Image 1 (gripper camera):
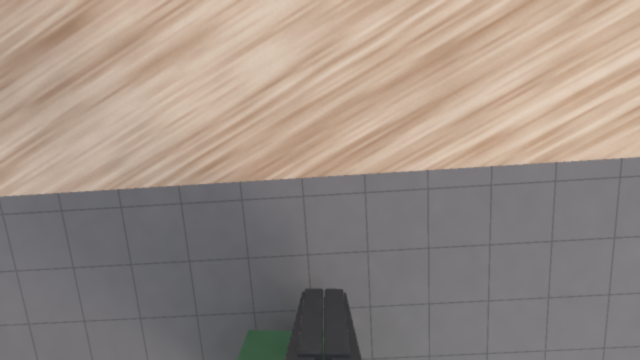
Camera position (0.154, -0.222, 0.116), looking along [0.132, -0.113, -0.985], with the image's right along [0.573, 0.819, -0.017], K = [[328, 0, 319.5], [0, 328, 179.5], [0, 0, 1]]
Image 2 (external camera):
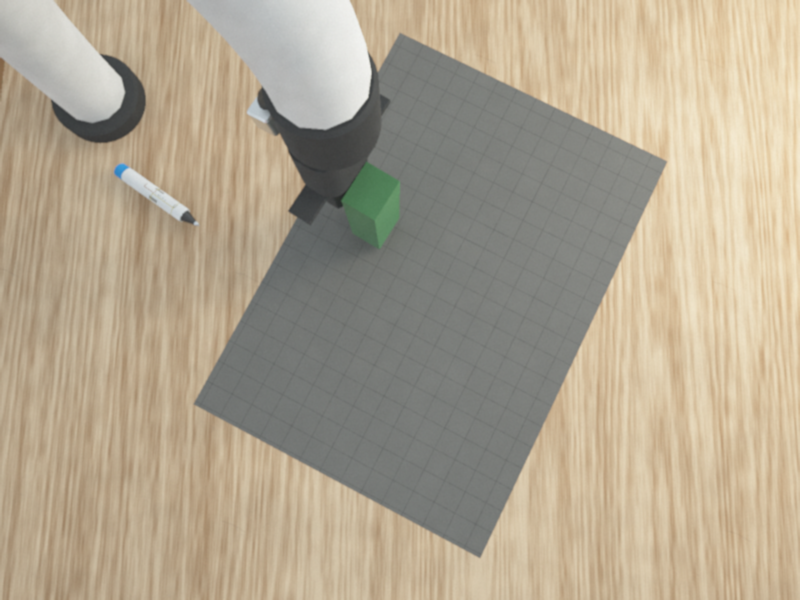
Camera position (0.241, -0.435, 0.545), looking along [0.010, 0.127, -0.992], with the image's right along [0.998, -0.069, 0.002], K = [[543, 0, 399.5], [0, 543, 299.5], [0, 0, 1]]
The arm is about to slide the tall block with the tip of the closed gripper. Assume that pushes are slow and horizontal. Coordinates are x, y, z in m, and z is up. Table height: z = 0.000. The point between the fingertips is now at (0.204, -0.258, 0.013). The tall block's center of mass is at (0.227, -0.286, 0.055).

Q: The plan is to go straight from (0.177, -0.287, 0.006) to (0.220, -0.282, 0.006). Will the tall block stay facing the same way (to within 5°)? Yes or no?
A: Yes
